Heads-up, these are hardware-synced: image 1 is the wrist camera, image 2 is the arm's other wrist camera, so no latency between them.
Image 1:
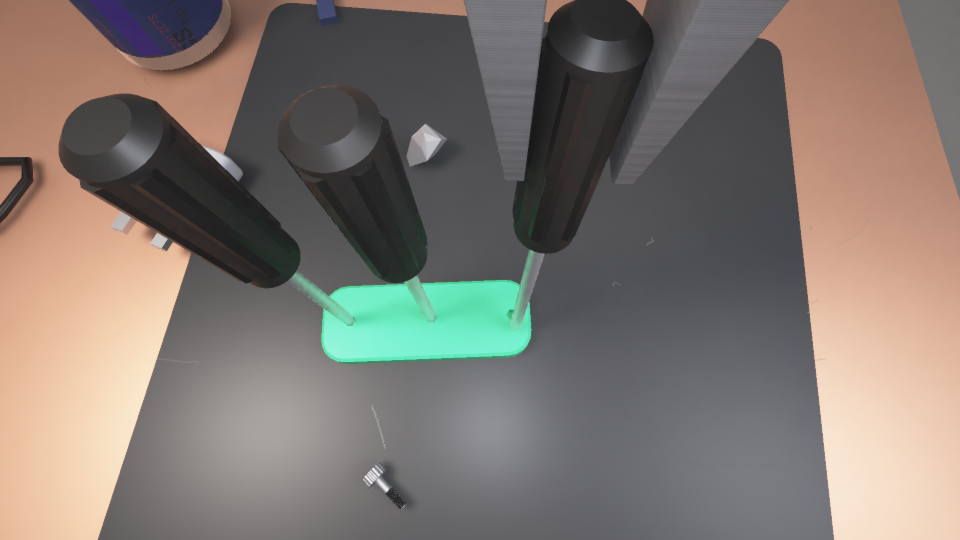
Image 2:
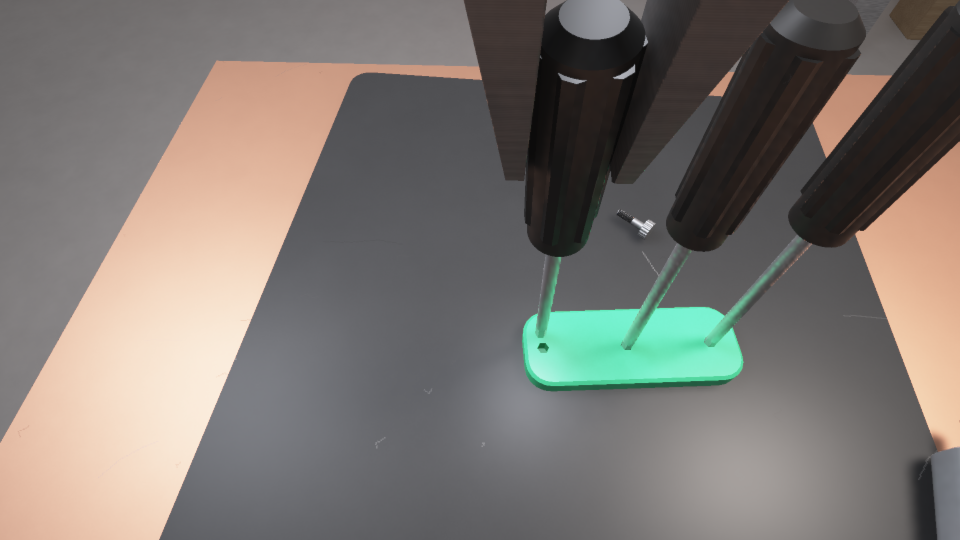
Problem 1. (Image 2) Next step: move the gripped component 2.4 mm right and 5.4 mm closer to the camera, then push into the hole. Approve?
No. Tilt the gripped component's rear end 7 degrees farther from the camera, pivoting on its bottom. Turn it 5 degrees counterclockwise, as seen from its rear end. Then make that move, and slide it straight in.
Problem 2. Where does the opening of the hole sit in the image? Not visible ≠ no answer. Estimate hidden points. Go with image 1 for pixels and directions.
(512, 314)
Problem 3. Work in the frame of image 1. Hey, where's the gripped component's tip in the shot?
(514, 327)
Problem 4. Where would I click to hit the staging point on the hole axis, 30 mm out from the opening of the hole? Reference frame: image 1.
(515, 296)
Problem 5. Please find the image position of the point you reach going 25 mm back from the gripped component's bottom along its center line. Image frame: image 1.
(520, 306)
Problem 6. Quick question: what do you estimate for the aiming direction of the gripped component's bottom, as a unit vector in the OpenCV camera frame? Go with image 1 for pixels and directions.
[-0.03, 0.44, 0.90]
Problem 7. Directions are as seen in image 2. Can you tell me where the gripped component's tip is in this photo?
(540, 333)
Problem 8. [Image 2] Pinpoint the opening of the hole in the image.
(543, 347)
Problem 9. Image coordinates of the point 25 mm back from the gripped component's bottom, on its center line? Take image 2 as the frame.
(544, 312)
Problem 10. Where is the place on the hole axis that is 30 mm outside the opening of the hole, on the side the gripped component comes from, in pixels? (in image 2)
(551, 315)
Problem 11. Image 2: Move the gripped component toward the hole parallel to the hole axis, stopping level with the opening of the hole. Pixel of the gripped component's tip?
(540, 335)
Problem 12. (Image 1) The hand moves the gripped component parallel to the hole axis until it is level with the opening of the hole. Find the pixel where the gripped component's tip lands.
(514, 327)
